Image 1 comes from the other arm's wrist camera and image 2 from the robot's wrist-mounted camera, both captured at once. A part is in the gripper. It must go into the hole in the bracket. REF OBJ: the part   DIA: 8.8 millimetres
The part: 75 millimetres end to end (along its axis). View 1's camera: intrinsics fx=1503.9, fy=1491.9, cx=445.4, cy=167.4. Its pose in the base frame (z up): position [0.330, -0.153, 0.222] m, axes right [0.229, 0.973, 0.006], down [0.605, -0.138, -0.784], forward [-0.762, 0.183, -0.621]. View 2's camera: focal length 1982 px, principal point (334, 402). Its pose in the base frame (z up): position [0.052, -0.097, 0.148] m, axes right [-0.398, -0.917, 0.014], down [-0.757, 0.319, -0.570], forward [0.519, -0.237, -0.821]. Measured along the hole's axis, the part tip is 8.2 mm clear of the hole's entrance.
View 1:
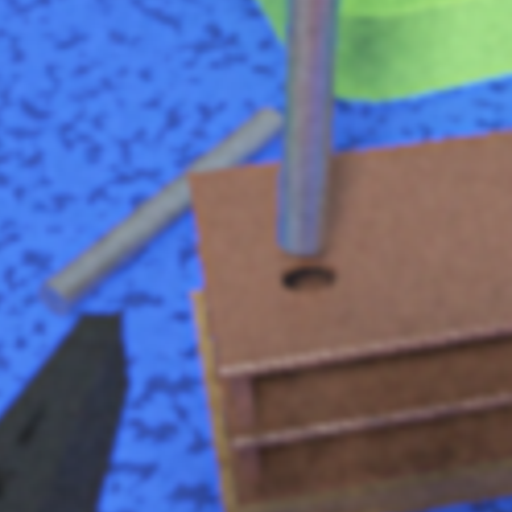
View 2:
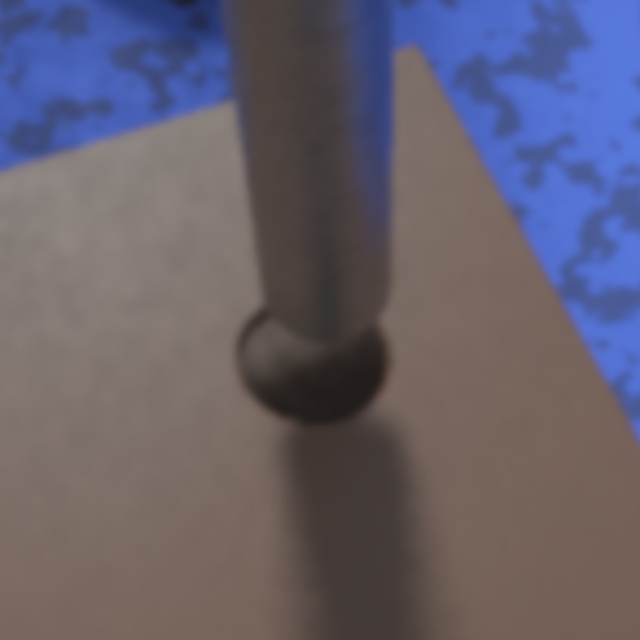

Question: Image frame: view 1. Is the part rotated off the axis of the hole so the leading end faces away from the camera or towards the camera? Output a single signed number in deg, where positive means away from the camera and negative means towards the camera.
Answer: -7
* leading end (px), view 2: (326, 281)
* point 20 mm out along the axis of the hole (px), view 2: (329, 190)
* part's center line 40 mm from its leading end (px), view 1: (311, 33)
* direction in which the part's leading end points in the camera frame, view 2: [0.02, 0.36, 0.93]
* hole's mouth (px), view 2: (314, 357)
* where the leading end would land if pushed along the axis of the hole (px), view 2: (320, 344)
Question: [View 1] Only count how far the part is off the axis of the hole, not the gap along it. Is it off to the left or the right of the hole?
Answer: left
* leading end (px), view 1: (301, 241)
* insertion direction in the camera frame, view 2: [-0.05, 0.49, 0.87]
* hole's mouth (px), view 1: (308, 274)
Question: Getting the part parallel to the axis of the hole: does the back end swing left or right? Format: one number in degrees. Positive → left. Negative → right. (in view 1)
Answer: 7
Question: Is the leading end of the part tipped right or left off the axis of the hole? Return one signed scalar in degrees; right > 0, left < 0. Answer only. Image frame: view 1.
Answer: -7
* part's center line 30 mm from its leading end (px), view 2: (310, 43)
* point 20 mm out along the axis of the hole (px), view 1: (300, 184)
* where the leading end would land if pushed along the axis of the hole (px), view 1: (304, 277)
